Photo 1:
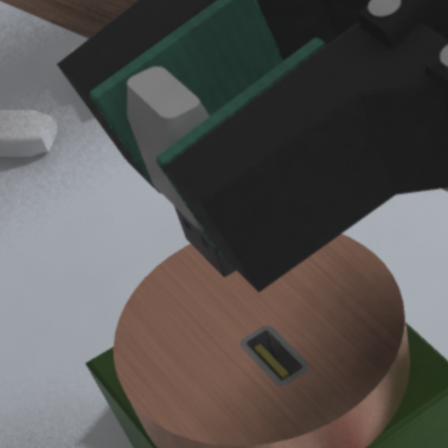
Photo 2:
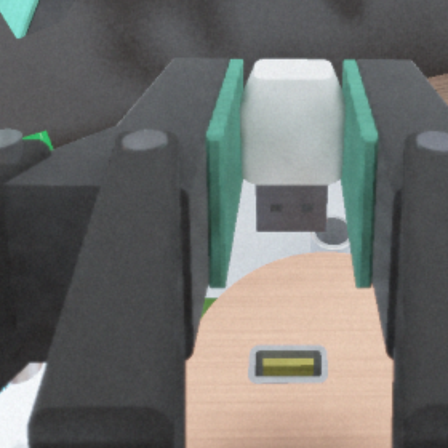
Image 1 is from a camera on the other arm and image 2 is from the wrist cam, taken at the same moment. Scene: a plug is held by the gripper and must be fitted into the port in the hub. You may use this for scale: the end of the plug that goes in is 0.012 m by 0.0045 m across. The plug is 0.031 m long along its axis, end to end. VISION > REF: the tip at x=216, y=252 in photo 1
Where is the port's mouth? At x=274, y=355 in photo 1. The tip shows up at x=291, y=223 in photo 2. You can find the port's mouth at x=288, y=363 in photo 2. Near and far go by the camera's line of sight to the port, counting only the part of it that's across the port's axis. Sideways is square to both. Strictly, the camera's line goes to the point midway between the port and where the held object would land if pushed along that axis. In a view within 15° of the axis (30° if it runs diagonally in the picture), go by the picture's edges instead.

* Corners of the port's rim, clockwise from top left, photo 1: x=245, y=342, x=266, y=329, x=303, y=367, x=281, y=381
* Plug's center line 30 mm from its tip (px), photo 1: x=165, y=99
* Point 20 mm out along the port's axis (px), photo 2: x=288, y=288
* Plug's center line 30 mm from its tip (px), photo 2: x=293, y=76
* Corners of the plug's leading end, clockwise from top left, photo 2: x=257, y=213, x=325, y=213, x=326, y=233, x=256, y=233
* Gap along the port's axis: 30.9 mm
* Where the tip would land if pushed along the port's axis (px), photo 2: x=290, y=342
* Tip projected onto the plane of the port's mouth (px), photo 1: x=254, y=365
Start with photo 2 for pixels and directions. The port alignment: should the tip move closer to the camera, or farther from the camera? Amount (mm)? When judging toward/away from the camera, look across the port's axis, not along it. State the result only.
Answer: Closer, 4.3 mm
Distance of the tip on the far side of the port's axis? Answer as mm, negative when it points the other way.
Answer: 4.3
